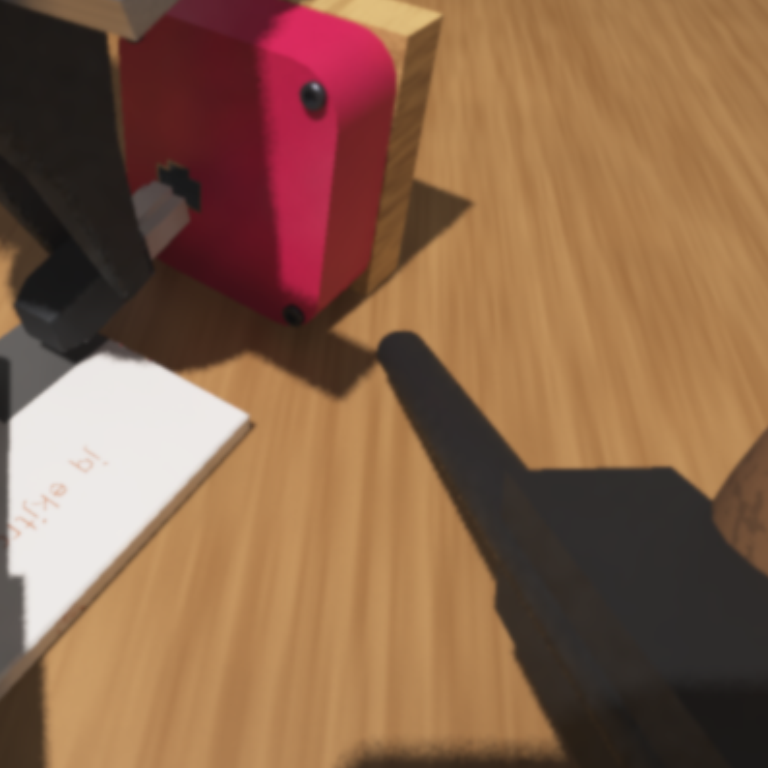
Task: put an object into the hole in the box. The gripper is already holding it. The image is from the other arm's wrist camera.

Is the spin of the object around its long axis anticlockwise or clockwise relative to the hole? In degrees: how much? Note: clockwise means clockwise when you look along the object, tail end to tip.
Anticlockwise, 3.6 degrees

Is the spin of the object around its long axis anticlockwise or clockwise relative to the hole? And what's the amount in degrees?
Anticlockwise, 3.6 degrees
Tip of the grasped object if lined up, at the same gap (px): (167, 195)
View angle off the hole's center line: 51.3 degrees
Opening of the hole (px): (178, 188)
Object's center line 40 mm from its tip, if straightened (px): (32, 287)

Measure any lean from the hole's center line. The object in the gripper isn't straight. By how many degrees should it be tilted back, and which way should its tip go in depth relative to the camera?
5.4°, tip away from the camera

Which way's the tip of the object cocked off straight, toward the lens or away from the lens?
Toward
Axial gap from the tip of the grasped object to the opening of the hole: 4 mm
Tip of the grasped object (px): (168, 201)
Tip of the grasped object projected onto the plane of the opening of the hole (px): (179, 194)
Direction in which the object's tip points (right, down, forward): [0.56, -0.64, 0.52]
